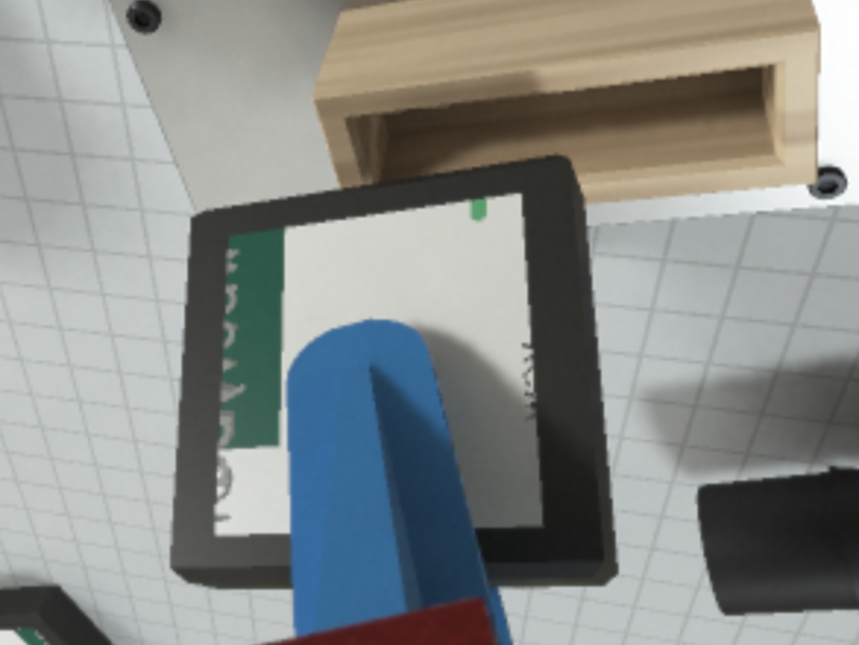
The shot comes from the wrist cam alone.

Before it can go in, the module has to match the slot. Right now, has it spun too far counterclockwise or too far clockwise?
counterclockwise
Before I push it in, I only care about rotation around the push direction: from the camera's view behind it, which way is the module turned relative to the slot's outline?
Counterclockwise
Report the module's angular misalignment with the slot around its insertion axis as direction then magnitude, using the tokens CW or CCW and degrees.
CCW 3.4
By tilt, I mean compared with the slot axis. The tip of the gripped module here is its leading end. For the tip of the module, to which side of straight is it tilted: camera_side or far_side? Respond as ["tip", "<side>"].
["tip", "camera_side"]
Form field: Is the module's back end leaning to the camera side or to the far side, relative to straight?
The back end leans 26.8° to the far side.
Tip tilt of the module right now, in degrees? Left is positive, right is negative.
+9.4°
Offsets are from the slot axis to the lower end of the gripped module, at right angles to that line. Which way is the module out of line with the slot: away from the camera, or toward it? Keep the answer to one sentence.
It is out of line away from the camera.
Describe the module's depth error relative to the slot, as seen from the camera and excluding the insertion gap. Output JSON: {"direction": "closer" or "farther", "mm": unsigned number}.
{"direction": "farther", "mm": 6.8}
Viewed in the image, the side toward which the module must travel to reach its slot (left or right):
Right
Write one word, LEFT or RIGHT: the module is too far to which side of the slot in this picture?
LEFT
